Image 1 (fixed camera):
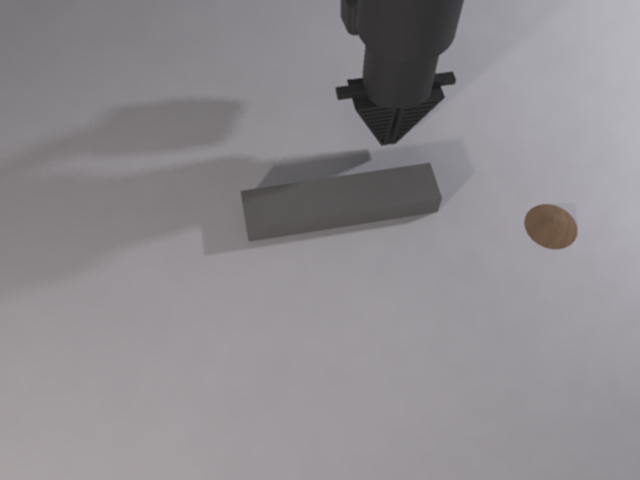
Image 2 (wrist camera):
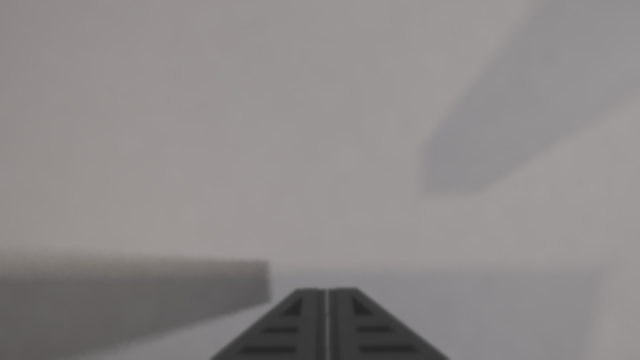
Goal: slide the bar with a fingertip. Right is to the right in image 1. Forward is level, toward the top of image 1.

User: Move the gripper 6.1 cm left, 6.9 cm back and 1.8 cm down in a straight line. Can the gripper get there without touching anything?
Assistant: No
